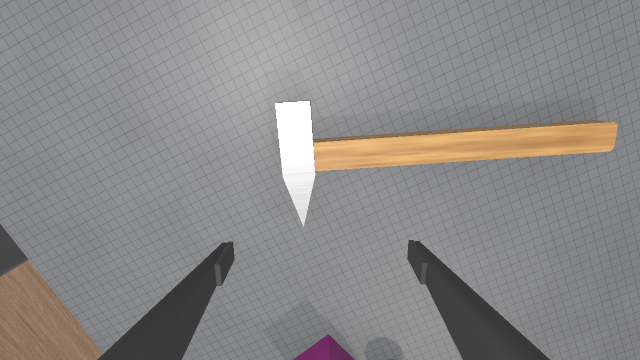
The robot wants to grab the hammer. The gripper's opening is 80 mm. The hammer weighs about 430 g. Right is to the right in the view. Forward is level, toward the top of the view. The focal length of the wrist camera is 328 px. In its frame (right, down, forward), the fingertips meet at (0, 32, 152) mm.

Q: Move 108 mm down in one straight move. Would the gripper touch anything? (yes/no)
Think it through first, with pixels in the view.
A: Path of the gripper's tip: (320, 249) to (320, 183)
Height above the table: 130 mm to 22 mm
Nothing is in the way.
Answer: no

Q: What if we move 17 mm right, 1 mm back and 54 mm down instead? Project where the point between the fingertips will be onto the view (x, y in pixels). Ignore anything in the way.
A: (347, 209)

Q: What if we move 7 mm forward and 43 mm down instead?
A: (320, 203)

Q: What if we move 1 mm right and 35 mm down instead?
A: (321, 220)

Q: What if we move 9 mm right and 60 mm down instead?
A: (334, 204)

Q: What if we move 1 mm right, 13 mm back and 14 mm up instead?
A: (323, 291)

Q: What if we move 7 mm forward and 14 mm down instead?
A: (320, 223)

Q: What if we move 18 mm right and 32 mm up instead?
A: (368, 290)

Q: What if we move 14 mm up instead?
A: (321, 265)
